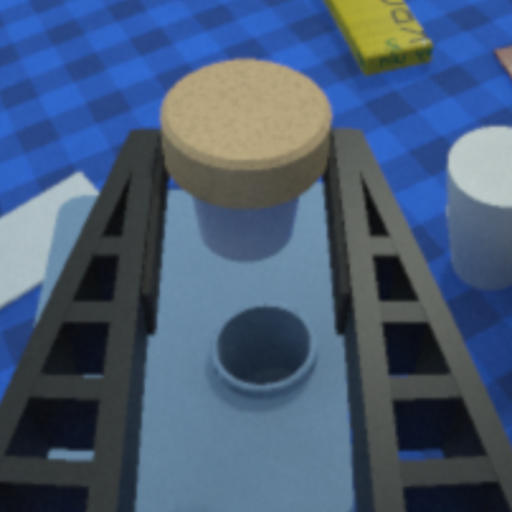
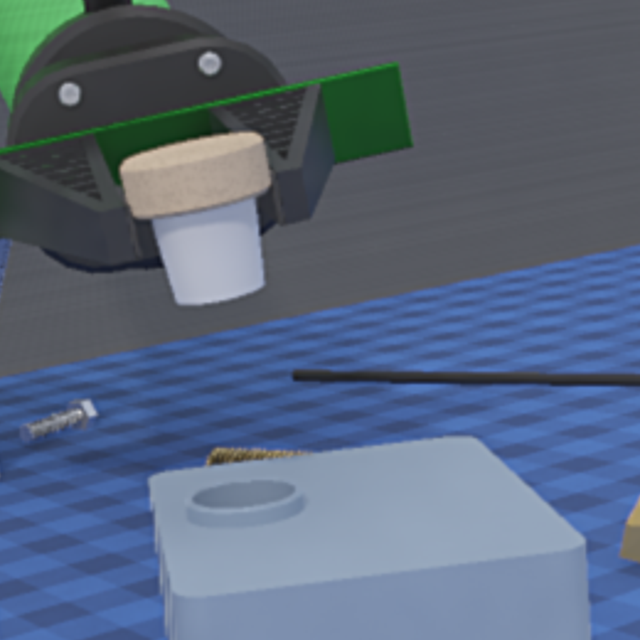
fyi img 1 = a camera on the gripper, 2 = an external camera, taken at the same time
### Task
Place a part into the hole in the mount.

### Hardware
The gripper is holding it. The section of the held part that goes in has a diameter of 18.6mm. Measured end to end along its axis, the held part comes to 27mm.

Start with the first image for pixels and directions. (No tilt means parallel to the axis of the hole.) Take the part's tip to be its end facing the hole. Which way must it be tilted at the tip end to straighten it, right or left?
right
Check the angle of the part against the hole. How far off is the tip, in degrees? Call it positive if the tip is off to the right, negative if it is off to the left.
-6°
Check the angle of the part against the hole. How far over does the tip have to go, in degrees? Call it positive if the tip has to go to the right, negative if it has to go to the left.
+6°
